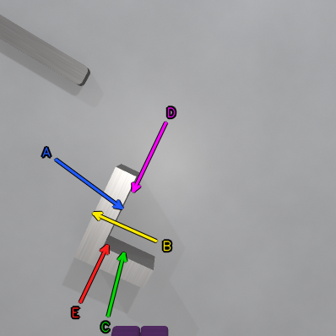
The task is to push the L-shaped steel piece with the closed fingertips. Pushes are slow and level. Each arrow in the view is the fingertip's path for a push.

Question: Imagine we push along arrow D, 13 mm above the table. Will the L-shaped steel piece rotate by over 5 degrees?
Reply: No.

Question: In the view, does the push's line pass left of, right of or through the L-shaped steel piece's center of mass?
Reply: Through it

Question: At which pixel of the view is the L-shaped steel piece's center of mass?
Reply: [114, 230]

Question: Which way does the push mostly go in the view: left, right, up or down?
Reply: down

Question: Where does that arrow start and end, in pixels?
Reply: From [165, 122] to [133, 190]
